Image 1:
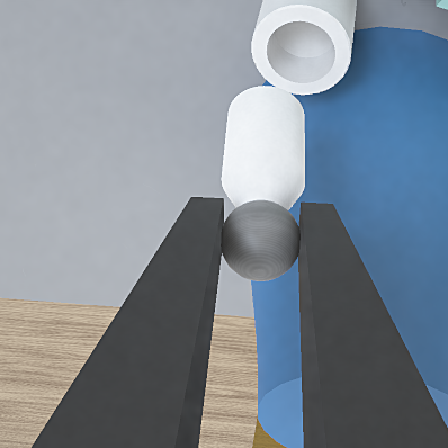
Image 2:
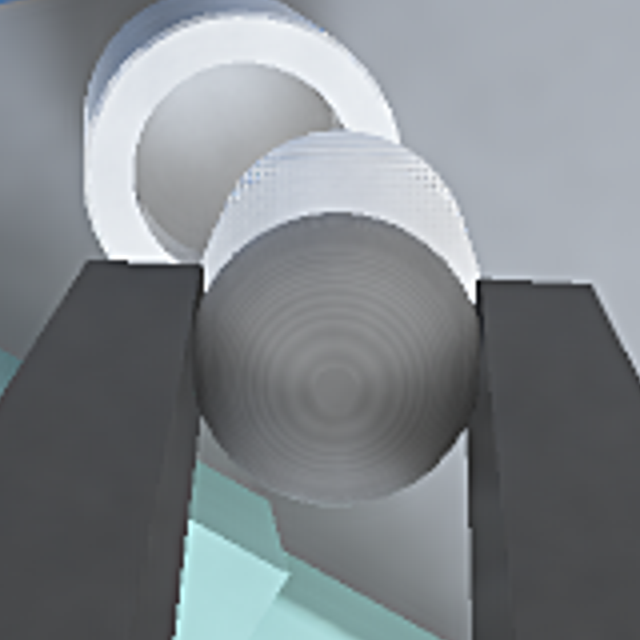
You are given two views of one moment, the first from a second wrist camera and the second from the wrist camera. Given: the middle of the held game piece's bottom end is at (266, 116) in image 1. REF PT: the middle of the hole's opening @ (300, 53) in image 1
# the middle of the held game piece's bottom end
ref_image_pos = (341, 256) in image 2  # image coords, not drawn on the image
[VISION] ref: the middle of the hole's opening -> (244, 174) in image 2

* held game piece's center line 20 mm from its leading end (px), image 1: (263, 188)
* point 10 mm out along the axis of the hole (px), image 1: (295, 79)
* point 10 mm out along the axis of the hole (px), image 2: (254, 195)
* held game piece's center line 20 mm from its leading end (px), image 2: (338, 314)
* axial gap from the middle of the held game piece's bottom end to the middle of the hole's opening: 25 mm
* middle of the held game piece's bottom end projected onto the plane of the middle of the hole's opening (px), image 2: (303, 196)
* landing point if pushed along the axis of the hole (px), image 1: (282, 45)

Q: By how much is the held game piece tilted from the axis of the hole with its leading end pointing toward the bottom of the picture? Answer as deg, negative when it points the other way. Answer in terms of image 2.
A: +1

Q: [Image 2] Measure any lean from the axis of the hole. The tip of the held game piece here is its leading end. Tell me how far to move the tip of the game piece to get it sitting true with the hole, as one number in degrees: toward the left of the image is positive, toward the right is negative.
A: 6°

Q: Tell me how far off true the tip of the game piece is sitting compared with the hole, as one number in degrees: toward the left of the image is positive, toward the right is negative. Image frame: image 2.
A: -6°

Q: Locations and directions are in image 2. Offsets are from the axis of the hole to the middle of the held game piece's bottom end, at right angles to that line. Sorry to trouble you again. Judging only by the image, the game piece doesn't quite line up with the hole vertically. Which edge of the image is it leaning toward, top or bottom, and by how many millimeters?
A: Bottom, 2 mm
